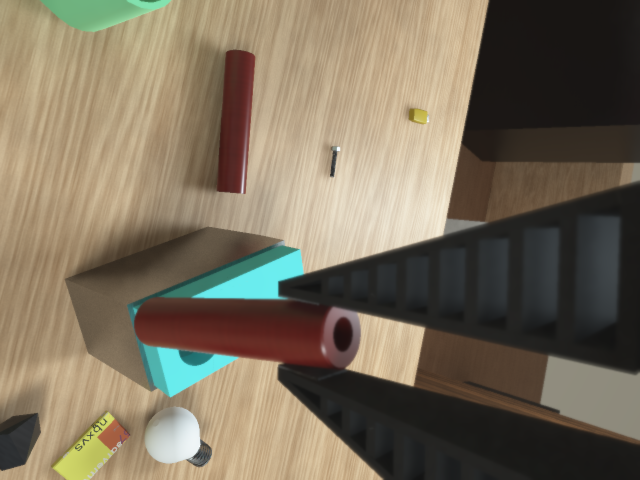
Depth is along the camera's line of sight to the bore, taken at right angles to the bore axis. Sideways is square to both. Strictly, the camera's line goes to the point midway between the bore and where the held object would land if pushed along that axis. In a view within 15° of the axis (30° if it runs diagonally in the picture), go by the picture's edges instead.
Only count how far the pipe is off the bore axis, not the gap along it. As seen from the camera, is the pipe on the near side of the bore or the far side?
near
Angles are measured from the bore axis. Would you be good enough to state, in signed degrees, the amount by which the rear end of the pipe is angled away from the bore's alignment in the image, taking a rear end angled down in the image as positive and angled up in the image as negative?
-13.6°
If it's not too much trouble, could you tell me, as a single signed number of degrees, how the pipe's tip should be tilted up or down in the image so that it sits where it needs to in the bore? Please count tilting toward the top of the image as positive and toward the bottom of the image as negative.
+13.6°
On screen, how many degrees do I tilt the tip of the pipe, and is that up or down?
13.6°, up
